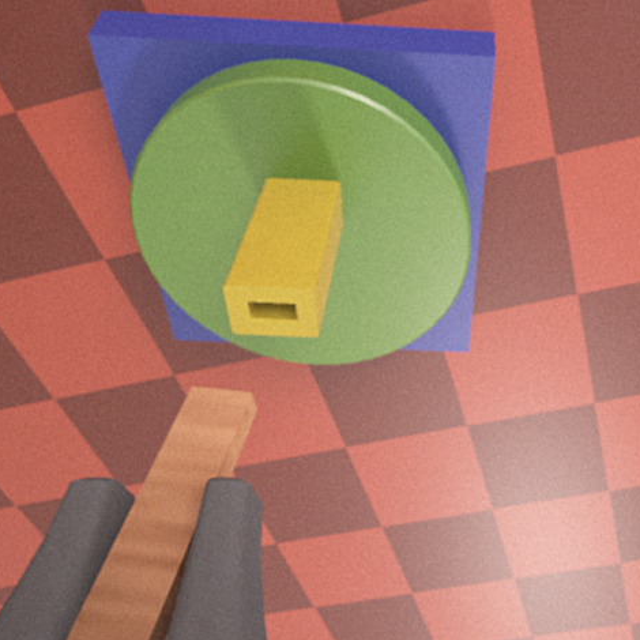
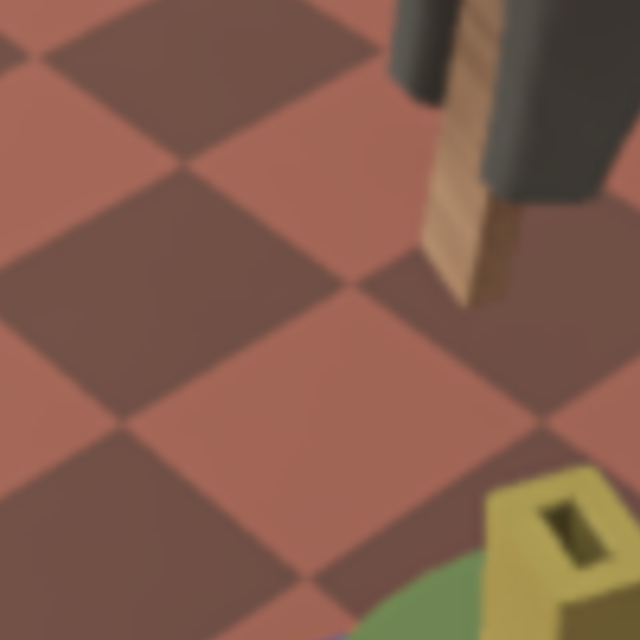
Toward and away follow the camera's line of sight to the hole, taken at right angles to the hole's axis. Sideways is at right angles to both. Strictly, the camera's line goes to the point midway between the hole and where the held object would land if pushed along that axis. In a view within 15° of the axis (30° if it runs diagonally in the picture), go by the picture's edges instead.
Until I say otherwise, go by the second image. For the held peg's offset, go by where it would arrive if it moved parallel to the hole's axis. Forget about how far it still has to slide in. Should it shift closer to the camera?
No
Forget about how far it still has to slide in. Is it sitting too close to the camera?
Yes
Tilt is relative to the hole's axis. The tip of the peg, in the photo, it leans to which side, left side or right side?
left
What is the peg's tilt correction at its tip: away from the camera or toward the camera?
The tip needs 3.9° toward the camera.
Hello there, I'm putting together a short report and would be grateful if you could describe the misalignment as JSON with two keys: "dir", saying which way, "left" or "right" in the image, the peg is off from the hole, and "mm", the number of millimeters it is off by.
{"dir": "left", "mm": 12.9}
